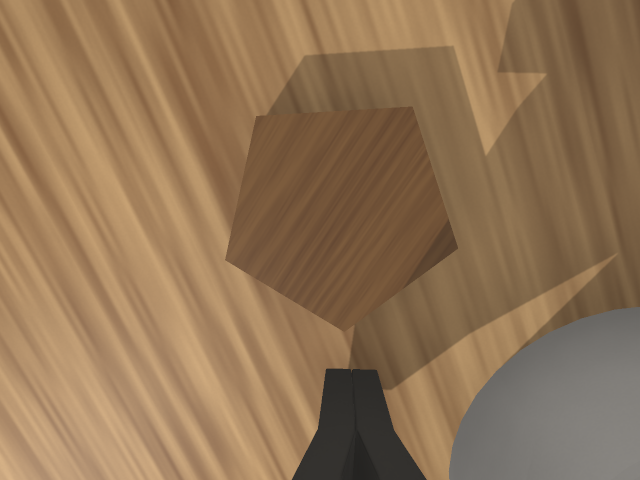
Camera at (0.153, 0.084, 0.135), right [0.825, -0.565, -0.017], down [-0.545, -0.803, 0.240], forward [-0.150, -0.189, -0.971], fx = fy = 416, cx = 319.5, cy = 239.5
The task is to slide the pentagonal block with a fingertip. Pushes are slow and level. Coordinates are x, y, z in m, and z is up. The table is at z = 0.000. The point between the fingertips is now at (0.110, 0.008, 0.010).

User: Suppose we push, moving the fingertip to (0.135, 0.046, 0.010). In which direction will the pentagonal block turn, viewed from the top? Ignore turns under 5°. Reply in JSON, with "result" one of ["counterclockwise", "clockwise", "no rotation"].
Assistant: {"result": "no rotation"}

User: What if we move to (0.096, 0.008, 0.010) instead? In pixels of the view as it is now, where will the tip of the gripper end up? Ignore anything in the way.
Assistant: (315, 418)

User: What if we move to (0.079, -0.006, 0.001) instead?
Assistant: (301, 450)
